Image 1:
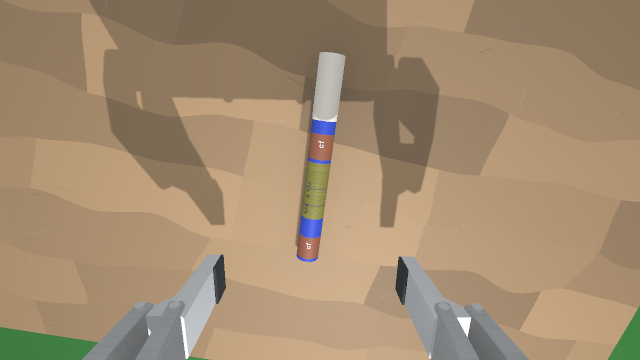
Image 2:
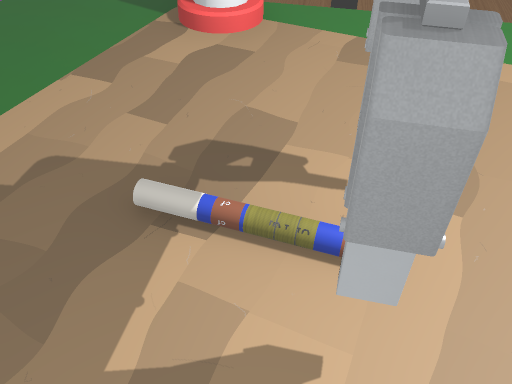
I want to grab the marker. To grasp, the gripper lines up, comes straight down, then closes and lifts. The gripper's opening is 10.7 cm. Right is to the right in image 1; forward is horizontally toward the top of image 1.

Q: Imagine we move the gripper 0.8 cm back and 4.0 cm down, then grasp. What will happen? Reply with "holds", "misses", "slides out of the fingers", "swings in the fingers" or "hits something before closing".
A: holds

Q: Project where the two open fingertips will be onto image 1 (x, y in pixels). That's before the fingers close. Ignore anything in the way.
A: [241, 251] and [382, 252]

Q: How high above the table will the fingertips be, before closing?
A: 0.3 cm

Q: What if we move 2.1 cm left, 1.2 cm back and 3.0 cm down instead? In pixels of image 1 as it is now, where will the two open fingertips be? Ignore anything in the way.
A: [209, 261] and [355, 263]
